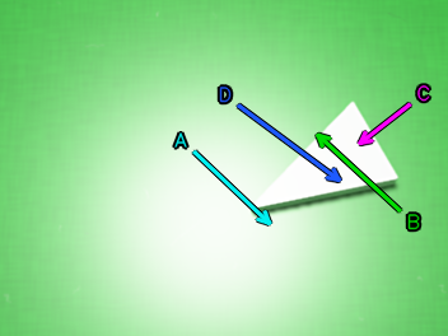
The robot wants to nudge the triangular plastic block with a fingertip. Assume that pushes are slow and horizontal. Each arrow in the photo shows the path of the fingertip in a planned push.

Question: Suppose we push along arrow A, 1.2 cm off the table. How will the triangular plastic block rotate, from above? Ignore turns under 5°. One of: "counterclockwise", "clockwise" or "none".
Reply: counterclockwise
